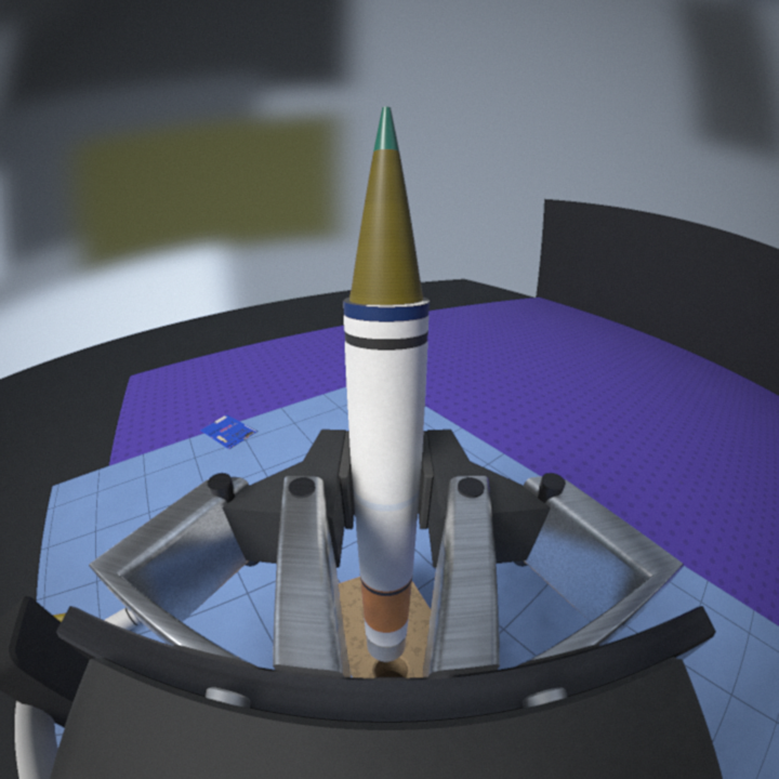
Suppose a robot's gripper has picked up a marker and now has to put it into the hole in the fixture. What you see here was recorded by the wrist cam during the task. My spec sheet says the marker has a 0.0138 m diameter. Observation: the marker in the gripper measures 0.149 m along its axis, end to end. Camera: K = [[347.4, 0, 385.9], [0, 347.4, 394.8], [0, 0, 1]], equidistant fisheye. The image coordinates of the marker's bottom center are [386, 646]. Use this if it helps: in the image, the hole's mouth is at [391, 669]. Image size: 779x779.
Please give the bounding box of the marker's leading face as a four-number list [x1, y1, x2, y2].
[370, 632, 402, 660]
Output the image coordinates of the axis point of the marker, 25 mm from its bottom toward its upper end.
[386, 615]
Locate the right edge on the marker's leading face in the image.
[402, 646]
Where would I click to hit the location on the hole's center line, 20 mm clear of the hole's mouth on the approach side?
[391, 657]
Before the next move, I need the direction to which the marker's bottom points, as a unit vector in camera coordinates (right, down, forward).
[0.00, 0.91, 0.41]
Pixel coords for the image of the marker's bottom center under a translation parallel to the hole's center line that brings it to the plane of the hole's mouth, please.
[386, 673]
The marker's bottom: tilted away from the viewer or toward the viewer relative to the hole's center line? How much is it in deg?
4° toward
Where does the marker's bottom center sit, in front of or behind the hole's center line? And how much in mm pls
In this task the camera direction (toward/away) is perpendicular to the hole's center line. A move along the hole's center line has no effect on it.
1.8 mm in front
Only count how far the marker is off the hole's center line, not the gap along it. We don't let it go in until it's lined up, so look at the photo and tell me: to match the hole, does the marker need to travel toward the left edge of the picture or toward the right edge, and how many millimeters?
Toward the right edge, 2.3 mm
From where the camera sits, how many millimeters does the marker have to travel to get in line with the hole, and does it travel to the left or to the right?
2.3 mm, to the right
